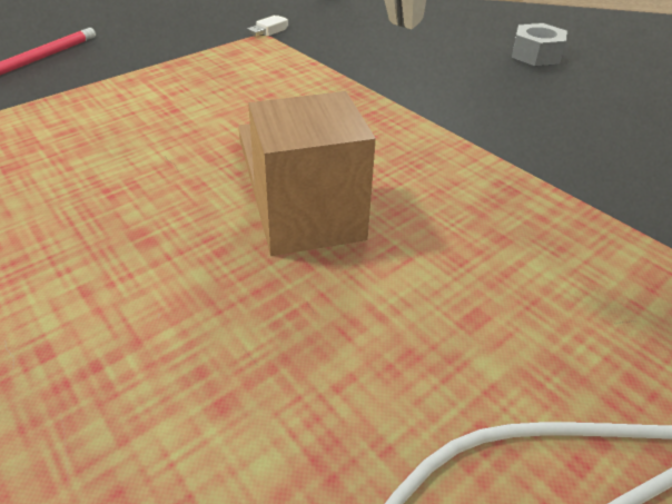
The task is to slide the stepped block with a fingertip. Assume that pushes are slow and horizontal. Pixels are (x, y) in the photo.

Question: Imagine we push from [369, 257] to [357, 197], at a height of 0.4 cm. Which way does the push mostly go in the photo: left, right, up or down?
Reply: up

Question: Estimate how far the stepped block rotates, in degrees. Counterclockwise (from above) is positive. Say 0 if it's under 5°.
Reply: 29
